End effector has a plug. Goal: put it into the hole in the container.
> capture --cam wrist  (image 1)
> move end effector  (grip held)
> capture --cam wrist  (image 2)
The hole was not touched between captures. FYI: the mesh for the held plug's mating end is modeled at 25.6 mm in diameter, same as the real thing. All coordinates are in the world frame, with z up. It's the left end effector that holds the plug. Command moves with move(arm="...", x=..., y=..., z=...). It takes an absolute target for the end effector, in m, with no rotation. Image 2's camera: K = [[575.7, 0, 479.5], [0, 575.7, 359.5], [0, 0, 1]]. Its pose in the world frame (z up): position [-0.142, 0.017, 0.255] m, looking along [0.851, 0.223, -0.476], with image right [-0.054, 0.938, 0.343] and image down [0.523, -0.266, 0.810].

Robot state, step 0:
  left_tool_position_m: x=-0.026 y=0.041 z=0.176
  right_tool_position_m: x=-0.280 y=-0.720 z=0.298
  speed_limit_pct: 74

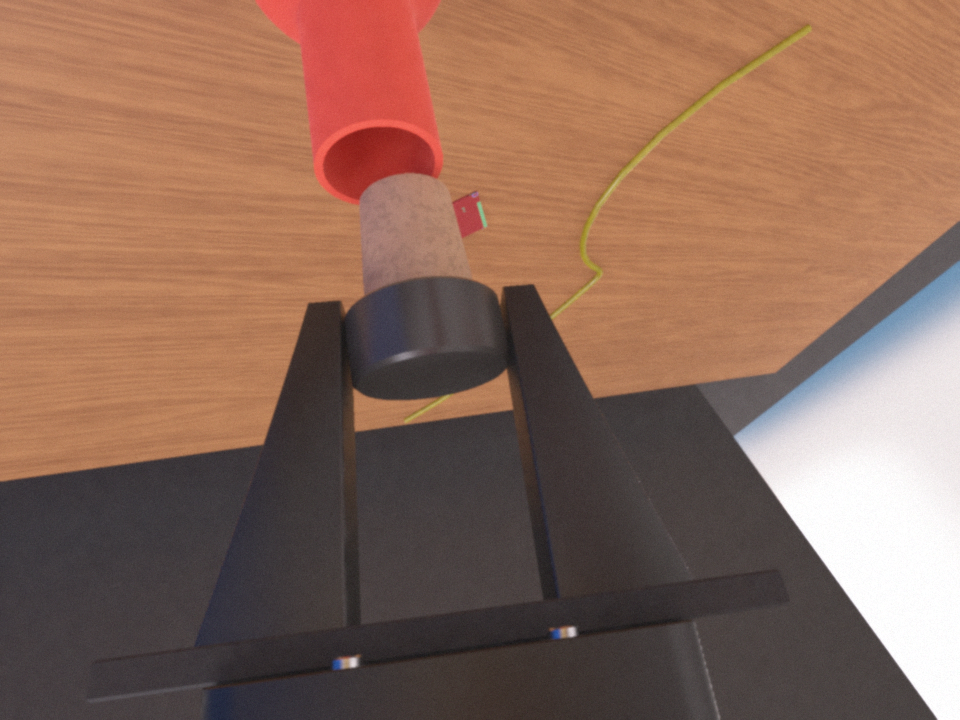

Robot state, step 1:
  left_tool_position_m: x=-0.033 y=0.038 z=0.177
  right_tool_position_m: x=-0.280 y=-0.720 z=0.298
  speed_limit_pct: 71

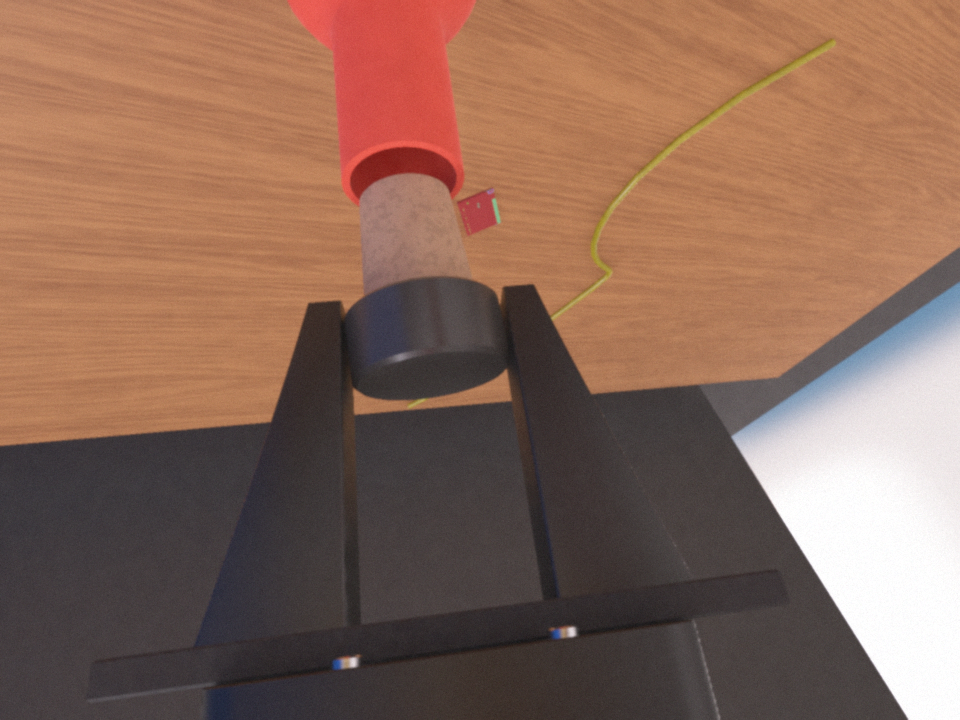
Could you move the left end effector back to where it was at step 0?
move(arm="left", x=-0.026, y=0.041, z=0.176)

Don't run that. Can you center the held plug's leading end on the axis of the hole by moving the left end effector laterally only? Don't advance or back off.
move(arm="left", x=-0.037, y=0.038, z=0.178)
